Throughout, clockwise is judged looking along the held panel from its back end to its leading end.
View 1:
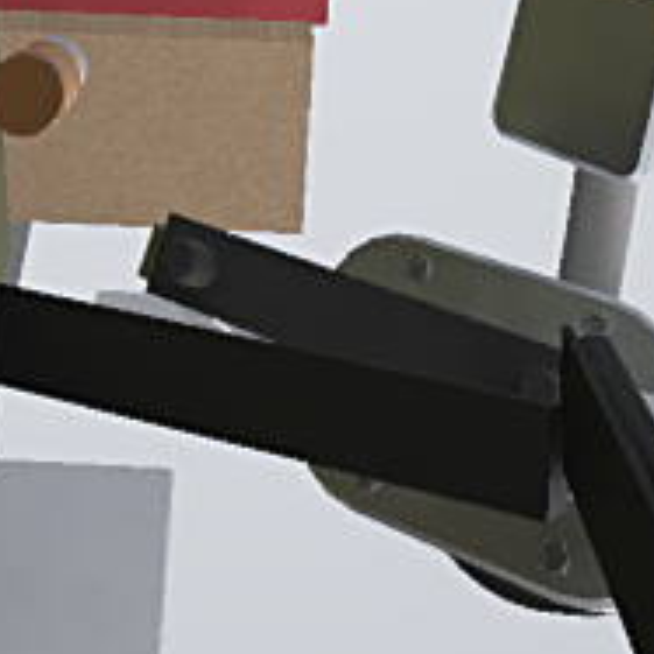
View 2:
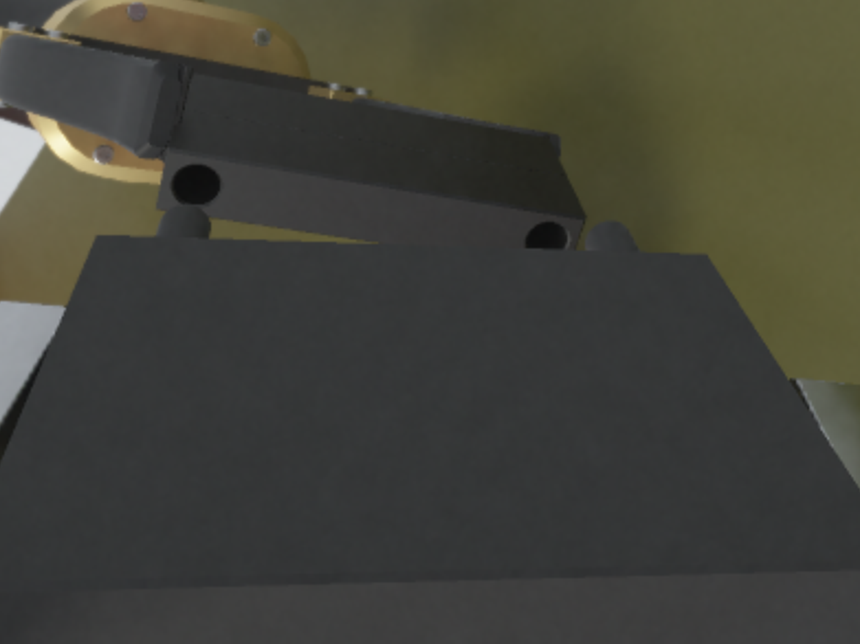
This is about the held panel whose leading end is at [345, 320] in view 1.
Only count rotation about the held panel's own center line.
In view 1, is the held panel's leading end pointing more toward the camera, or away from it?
toward
